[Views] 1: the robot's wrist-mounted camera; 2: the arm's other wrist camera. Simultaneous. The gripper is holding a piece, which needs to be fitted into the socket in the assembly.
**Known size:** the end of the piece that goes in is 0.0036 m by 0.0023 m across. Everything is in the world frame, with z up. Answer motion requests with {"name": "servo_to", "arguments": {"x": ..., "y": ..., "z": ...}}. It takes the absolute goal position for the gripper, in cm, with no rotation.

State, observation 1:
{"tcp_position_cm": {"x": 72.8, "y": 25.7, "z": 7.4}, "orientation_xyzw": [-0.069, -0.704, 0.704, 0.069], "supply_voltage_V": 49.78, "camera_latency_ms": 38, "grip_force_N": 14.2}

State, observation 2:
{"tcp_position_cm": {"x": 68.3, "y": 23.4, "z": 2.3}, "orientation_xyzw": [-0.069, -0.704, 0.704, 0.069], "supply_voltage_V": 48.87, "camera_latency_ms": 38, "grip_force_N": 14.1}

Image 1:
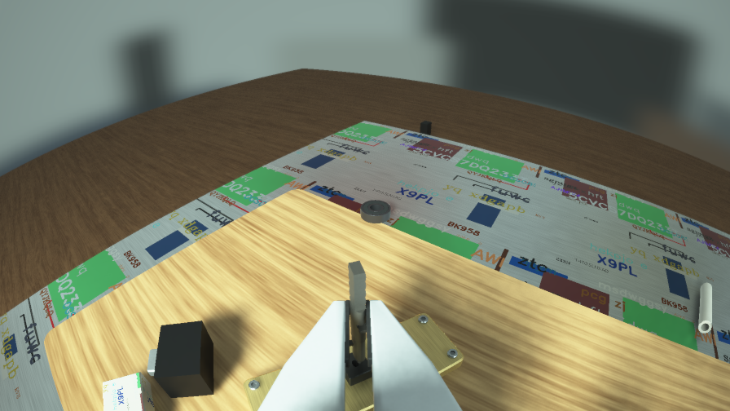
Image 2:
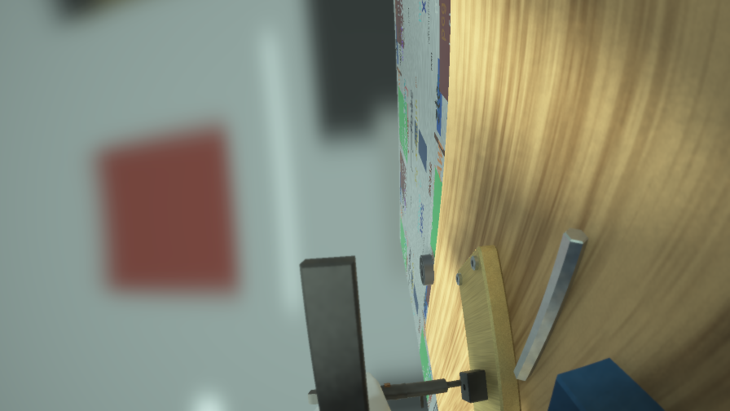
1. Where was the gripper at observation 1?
{"x": 72.8, "y": 25.7, "z": 7.4}
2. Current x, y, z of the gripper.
{"x": 68.3, "y": 23.4, "z": 2.3}
